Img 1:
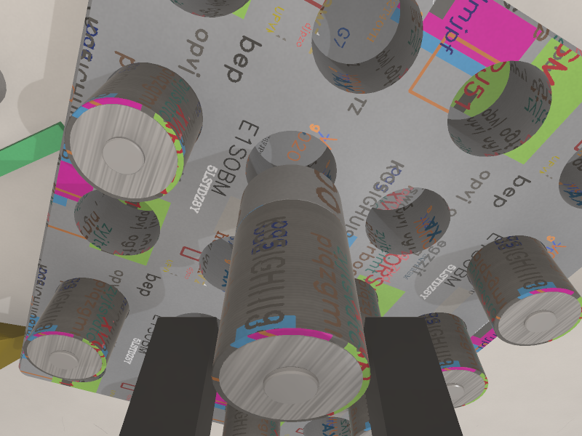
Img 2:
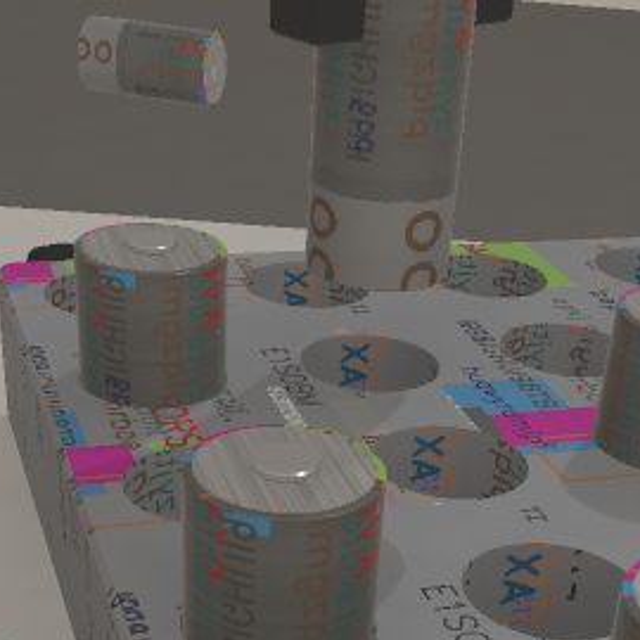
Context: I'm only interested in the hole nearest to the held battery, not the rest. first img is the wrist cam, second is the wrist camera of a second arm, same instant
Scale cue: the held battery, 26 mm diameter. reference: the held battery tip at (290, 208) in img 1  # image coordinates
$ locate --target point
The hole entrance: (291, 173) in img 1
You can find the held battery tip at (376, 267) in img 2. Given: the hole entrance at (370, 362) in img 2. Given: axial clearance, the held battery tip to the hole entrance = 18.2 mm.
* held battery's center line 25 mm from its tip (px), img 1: (290, 275)
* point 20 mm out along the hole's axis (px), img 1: (290, 212)
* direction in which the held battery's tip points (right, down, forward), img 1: [0.00, -0.59, 0.81]
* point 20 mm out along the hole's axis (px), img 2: (378, 257)
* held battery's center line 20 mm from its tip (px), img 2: (385, 153)
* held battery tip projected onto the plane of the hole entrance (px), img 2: (369, 362)
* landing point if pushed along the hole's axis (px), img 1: (291, 172)
